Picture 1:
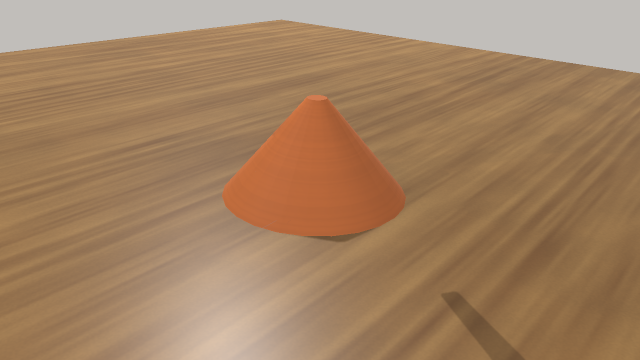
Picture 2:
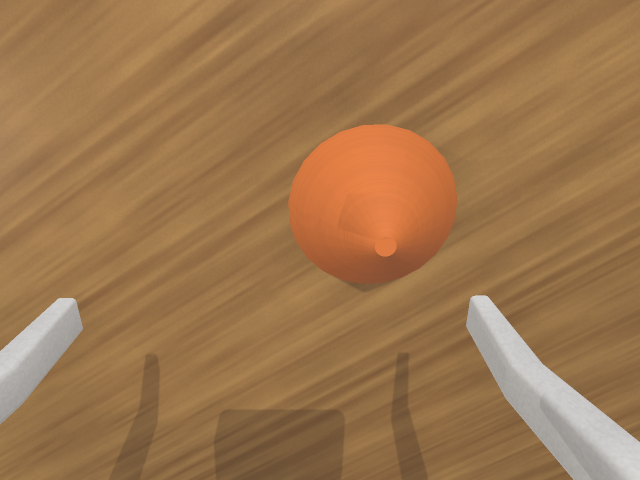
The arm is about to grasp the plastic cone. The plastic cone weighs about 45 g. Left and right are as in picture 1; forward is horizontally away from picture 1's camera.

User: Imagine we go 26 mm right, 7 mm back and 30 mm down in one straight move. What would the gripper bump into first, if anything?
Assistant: Nothing
